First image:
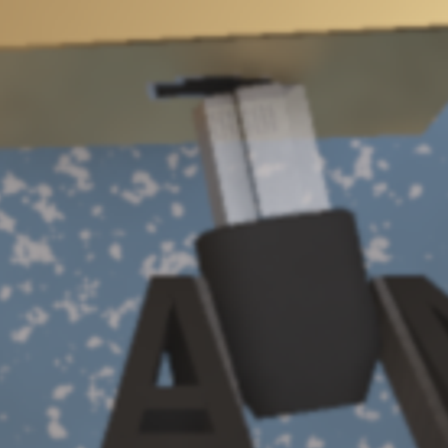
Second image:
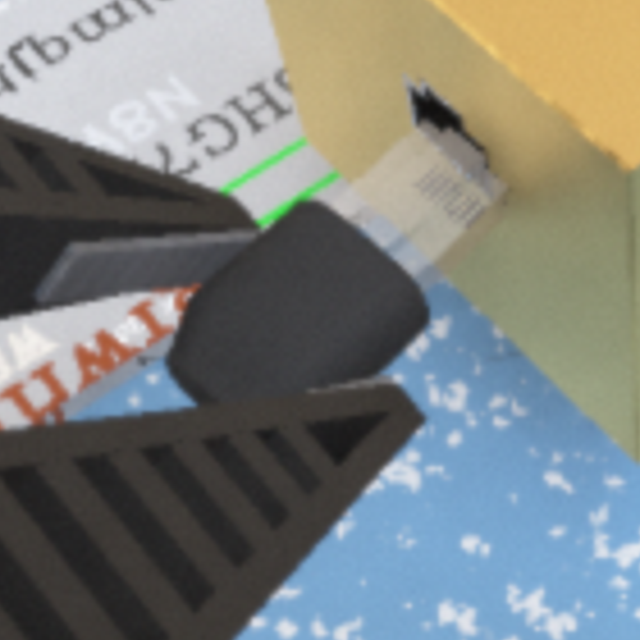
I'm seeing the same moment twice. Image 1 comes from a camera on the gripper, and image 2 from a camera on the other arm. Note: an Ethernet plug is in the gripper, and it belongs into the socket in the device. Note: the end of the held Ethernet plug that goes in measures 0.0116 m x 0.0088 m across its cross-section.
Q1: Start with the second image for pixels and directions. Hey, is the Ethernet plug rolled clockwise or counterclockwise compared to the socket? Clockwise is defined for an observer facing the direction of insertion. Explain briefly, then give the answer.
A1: Across its tip, its midline runs from (425, 134) to (508, 201)
Matched to the socket, that would run from (425, 140) to (508, 195)
So it's rolled about 12° clockwise
So: Clockwise
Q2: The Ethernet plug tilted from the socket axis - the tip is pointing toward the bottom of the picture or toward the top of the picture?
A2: Up
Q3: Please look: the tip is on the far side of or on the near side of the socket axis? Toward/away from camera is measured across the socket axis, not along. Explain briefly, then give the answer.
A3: The second image: tip at (466, 167), socket at (448, 137)
The first image: tip at (246, 96), socket at (208, 88)
Let g be the gap along the axis, d the offset away from the second image's camera, and s the offset downward in the second image
s ≈ 3.7 mm
In the second image it looks 0.3 mm out along the axis: 0.95 g + 0.33 d = 0.3
In the first image it looks 4.3 mm across the axis (right is positive): -0.58 d + 0.81 s = 4.3
Solving: g = 1.1 mm, d = -2.2 mm
So: Near side
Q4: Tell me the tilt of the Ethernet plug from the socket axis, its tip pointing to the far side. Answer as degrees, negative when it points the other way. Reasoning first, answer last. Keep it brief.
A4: If it were straight, the Ethernet plug would be seen about 71° from end-on
It's seen about 66° from end-on
Its rear end leans 71 - 66 = 5° to the near side, so its tip points to the far side
So: 5
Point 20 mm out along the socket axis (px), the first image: (213, 259)
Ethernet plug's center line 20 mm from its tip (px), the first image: (280, 266)
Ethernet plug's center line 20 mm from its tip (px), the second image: (331, 293)
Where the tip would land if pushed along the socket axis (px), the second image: (474, 162)
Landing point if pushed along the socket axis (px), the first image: (245, 87)
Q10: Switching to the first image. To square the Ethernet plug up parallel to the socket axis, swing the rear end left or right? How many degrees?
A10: 9 degrees left
